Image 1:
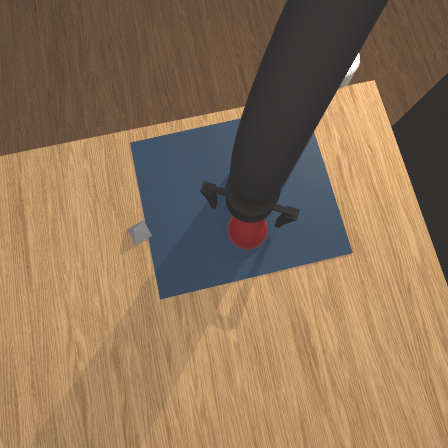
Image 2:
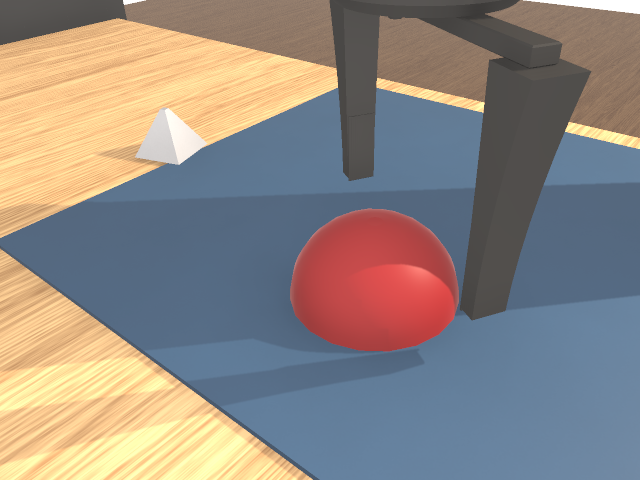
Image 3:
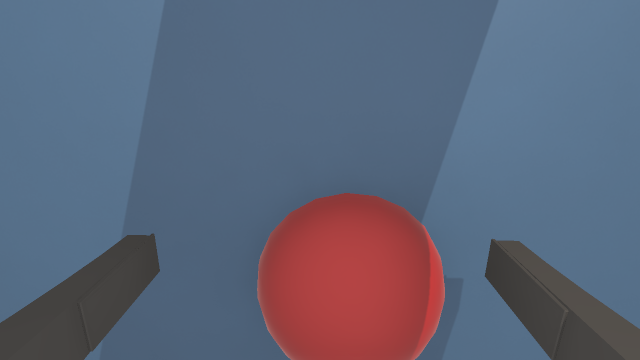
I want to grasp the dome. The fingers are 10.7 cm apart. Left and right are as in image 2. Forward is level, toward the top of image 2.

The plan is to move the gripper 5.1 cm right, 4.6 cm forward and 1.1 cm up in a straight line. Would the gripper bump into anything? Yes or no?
No
